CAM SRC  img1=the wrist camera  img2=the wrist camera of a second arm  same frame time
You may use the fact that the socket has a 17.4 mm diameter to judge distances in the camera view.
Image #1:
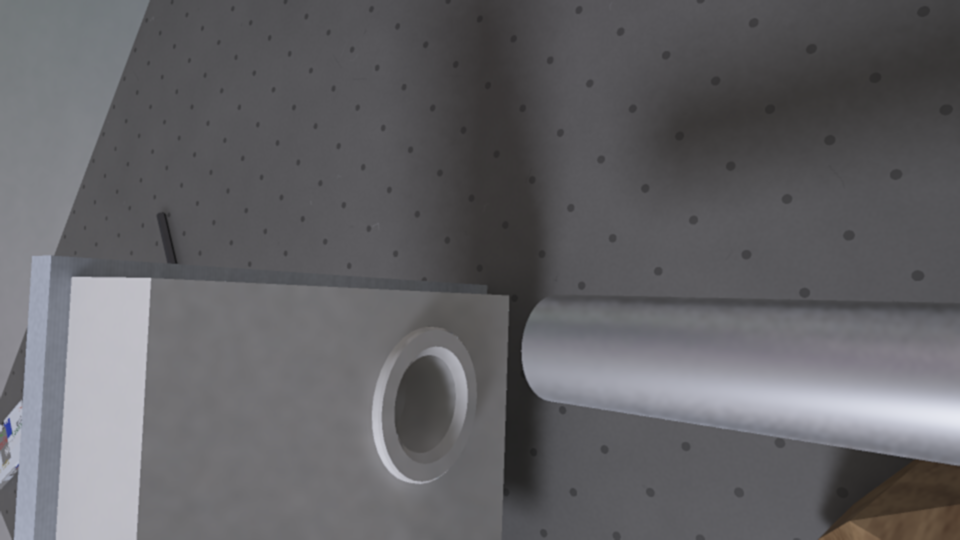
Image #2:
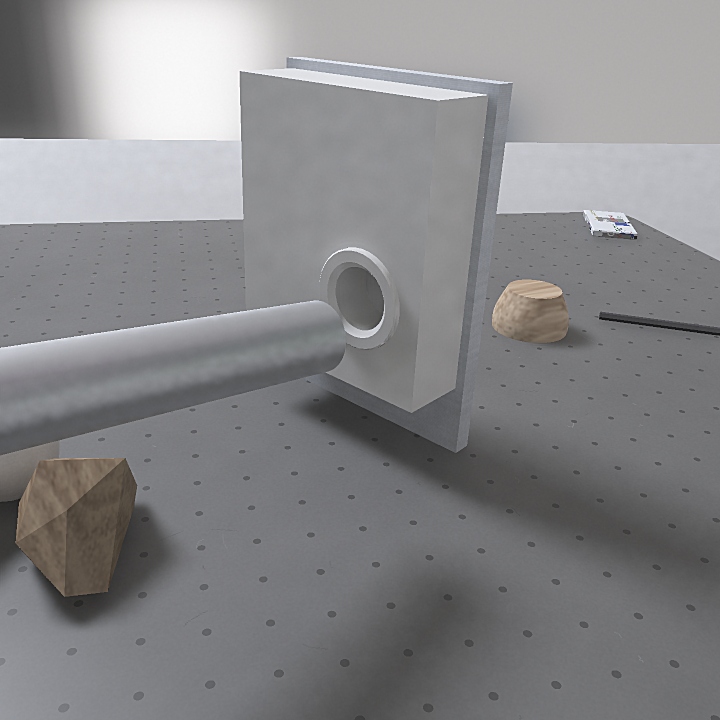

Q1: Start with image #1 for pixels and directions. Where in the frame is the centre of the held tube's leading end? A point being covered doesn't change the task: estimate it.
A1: (556, 347)
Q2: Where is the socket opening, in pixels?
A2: (433, 404)
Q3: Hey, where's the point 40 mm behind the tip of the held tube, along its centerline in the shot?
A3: (831, 371)
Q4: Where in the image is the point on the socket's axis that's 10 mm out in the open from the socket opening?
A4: (479, 411)
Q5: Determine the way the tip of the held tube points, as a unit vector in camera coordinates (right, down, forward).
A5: [-0.72, 0.01, 0.69]
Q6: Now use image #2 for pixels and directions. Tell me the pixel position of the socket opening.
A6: (355, 300)
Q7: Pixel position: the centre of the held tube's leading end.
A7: (319, 336)
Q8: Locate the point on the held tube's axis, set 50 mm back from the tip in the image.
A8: (125, 375)
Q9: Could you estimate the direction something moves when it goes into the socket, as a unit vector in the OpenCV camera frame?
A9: [0.67, -0.30, 0.68]
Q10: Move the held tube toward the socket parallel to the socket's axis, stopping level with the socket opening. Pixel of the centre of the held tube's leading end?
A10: (389, 308)
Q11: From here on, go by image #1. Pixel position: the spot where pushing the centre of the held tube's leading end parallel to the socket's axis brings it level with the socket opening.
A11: (431, 338)
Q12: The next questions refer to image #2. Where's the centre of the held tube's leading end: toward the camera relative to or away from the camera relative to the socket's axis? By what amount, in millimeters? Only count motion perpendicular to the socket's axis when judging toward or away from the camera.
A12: toward, 10.8 mm
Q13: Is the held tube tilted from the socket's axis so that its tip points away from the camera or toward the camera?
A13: away
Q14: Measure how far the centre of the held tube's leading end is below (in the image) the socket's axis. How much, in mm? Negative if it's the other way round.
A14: 5.1
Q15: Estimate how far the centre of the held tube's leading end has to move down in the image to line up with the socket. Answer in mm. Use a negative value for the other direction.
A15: -5.1
